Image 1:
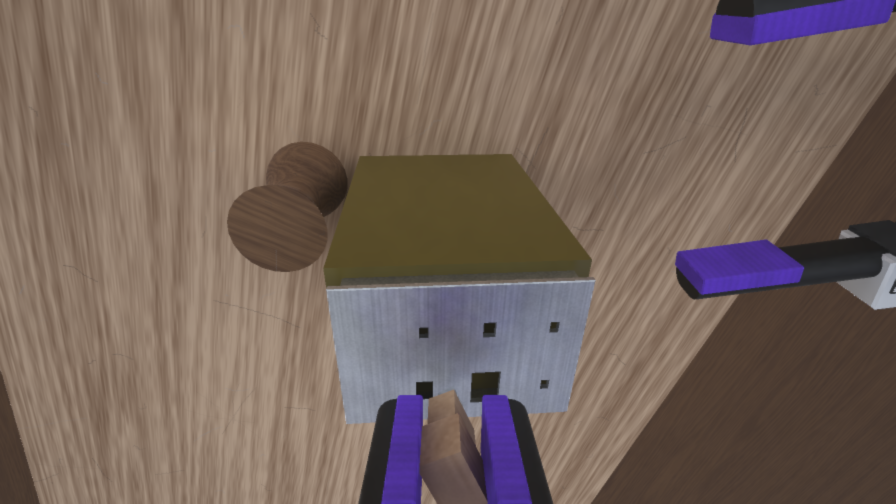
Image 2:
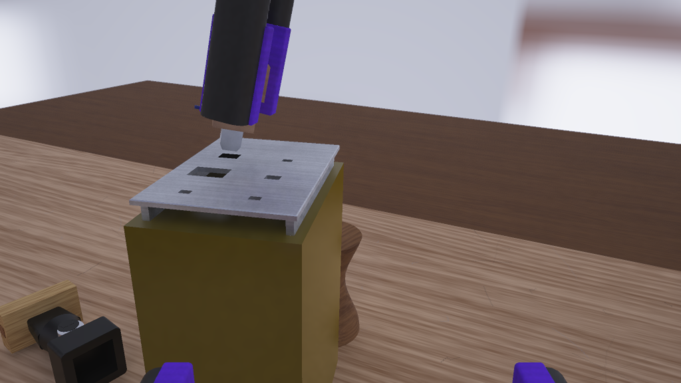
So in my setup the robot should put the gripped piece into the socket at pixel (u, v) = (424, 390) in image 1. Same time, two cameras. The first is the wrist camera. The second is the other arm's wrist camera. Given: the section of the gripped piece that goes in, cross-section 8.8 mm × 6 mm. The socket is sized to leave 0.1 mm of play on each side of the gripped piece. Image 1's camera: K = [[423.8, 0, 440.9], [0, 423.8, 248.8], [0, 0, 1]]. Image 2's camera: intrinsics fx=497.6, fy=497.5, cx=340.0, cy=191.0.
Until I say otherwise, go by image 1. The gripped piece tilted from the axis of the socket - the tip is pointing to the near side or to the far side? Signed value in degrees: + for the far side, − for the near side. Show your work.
If it were straight, the gripped piece would be seen about 48° from end-on
It's seen about 37° from end-on
Its tail end leans 48 - 37 = 11° to the near side, so its tip points to the far side
So: +11
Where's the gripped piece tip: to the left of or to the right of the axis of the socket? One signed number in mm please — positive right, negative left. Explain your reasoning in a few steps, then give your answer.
Tip at (451, 395), socket at (424, 390)
Gap along the axis ≈ 6.2 mm
Pushed straight in, it lands at (449, 382)
Its miss has a component of 25.4 px right
Scale that way ≈ 2.73 px/mm
Offset = 25.4 / 2.73 = 9.3 mm
So: +9.3
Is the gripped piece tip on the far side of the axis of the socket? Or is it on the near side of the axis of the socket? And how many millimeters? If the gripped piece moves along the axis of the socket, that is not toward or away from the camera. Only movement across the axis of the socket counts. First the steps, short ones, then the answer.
Image 1: tip at (451, 395), socket at (424, 390)
Image 2: tip at (229, 149), socket at (229, 156)
Let g be the gap along the axis, d the offset away from image 1's camera, and s the offset to the right in image 1
s ≈ 9.3 mm
In image 1 it looks 2.2 mm out along the axis: 0.74 g + 0.68 d - 0.03 s = 2.2
In image 2 it looks 0.0 mm across the axis (right is positive): -0.95 d - 0.32 s = 0.0
Solving: g = 6.2 mm, d = -3.1 mm
So: 3.1 mm to the near side
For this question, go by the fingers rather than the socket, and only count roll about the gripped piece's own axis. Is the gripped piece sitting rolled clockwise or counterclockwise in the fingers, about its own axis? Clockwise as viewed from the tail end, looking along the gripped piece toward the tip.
counterclockwise
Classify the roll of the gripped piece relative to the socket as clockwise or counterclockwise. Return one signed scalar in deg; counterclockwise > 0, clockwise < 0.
+24
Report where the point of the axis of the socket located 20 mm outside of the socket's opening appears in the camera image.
(427, 437)
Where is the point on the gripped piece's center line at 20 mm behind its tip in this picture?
(452, 436)
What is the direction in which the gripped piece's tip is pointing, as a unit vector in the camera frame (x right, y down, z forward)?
[0.00, -0.31, 0.95]
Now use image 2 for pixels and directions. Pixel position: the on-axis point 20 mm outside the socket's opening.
(227, 112)
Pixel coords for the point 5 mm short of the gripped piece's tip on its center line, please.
(230, 138)
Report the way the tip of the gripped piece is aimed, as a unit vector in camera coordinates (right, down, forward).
[-0.22, 0.92, 0.32]
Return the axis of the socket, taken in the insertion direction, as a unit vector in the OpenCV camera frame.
[-0.03, 0.93, 0.37]
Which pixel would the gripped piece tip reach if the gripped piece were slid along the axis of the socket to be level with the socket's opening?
(230, 162)
